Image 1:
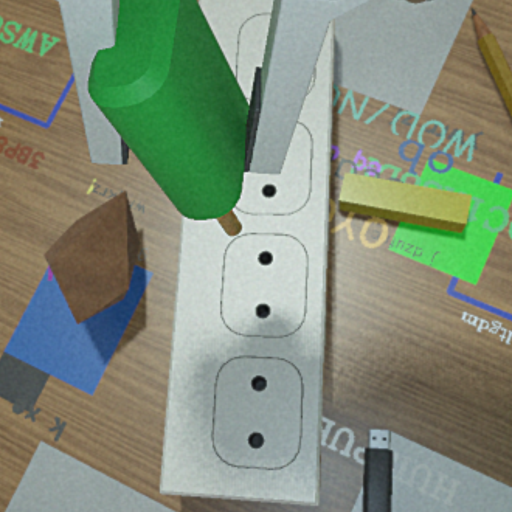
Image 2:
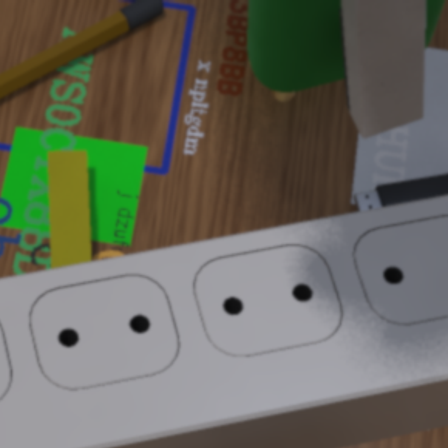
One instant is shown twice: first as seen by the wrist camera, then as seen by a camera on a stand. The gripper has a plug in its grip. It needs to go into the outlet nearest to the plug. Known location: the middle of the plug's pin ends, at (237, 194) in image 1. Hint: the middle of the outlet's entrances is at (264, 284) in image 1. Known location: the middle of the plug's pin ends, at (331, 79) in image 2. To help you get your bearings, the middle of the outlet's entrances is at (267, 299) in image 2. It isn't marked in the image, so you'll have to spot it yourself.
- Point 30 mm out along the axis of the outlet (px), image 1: (257, 262)
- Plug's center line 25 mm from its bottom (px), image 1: (203, 138)
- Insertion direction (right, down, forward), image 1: [0.15, 0.25, 0.96]
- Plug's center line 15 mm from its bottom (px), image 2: (337, 45)
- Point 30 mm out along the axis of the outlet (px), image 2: (286, 241)
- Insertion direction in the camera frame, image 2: [-0.03, 0.35, 0.94]
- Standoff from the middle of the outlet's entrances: 91.3 mm
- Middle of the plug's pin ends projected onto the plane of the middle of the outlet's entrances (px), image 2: (264, 298)
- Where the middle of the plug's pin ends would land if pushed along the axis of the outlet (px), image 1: (265, 281)

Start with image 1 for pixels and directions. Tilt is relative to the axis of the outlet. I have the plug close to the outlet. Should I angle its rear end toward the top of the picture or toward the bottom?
Bottom

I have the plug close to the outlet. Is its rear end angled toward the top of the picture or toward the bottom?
Top

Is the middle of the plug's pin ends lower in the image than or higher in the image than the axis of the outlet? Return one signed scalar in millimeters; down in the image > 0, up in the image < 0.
-0.9

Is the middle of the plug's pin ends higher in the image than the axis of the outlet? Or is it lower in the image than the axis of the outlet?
Higher

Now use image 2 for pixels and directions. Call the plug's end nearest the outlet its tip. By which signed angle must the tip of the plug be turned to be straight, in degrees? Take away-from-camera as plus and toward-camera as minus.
-15.6°
